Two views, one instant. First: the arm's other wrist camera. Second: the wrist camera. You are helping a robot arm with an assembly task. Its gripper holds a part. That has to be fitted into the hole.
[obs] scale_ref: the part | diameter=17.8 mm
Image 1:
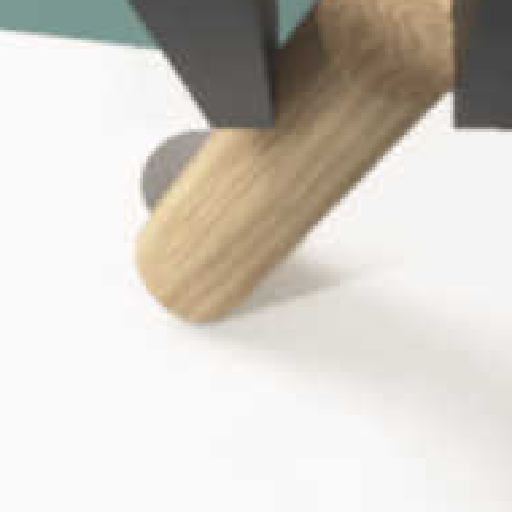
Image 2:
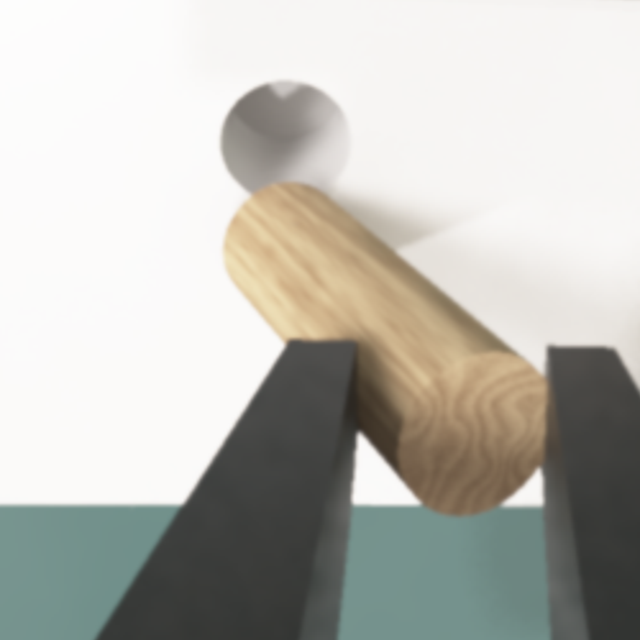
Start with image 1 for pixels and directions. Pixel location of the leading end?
(193, 262)
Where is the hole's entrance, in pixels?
(201, 183)
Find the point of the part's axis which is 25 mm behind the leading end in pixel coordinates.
(264, 181)
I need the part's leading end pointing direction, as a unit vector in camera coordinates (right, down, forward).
[-0.42, 0.48, 0.77]
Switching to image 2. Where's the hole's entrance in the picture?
(285, 142)
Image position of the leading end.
(284, 243)
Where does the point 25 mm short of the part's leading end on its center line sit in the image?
(350, 308)
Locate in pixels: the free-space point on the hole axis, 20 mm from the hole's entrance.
(286, 198)
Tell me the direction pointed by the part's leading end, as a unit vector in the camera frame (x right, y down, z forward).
[-0.43, -0.21, 0.88]
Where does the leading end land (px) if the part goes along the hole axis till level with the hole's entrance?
(283, 234)
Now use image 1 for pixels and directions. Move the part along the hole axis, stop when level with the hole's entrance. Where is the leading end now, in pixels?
(193, 270)
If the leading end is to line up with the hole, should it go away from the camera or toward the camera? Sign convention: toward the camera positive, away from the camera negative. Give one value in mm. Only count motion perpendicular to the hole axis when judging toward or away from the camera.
-13.8
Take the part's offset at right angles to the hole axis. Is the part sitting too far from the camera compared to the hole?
No
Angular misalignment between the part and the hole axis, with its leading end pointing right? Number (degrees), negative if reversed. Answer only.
-18.8
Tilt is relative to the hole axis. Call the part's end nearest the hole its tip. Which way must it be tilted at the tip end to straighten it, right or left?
right
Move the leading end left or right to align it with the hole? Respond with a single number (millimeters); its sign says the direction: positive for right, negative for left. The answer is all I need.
+0.2
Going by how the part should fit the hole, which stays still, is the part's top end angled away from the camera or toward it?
The top end is angled 4.5 degrees away from the camera.
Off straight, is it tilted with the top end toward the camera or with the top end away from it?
Top away
